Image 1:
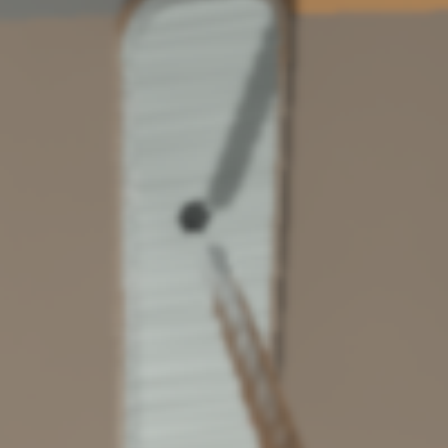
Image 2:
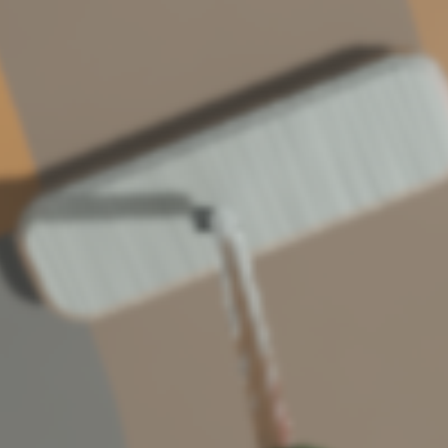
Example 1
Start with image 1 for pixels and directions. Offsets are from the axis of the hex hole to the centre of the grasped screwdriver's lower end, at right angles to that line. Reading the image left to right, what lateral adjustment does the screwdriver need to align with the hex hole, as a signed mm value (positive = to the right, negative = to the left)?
-1 mm
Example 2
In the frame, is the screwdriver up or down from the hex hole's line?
It's down from the line in the frame.
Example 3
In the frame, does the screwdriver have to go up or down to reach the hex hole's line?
It has to go up in the frame.
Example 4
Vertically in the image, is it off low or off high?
Low
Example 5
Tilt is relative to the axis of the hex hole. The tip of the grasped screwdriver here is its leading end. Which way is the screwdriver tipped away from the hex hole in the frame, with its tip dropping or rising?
rising
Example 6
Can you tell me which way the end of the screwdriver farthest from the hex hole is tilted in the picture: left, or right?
Left
